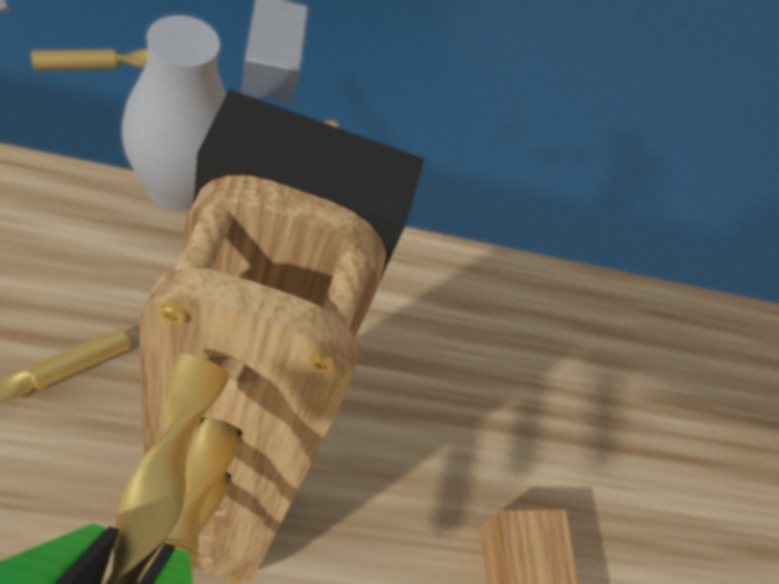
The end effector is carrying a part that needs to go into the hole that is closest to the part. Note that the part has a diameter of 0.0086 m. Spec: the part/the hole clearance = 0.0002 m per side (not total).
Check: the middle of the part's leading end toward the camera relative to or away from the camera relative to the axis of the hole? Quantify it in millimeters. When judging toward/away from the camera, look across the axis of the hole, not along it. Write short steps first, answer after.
Leading end at (204, 365), hole at (231, 373)
Gap along the axis ≈ 3.5 mm
Pushed straight in, it lands at (212, 346)
Its miss has a component of 18.8 px toward the camera
Scale that way ≈ 2.64 px/mm
Offset = 18.8 / 2.64 = 7.1 mm
Final answer: 7.1 mm toward
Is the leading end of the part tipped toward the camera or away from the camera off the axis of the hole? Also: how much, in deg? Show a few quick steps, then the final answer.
If it were straight, the part would be seen about 66° from end-on
It's seen about 64° from end-on
Its tail end leans 66 - 64 = 2° toward the camera, so its leading end points away from the camera
Final answer: 2 deg away
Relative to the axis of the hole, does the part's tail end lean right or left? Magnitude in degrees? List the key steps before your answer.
Leading end at (204, 365)
30 mm back along its center line: (133, 554)
If it were straight, that would be at (127, 553)
The difference has a component of 6.2 px right
At about 7.5 px/mm, that's 6.2 / 7.5 = 0.8 mm
Its tail end leans asin(0.8 / 30) = 2° that way, so its leading end points left
Final answer: 2 deg right
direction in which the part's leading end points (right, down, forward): [0.19, -0.80, 0.56]
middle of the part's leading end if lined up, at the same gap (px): (224, 391)
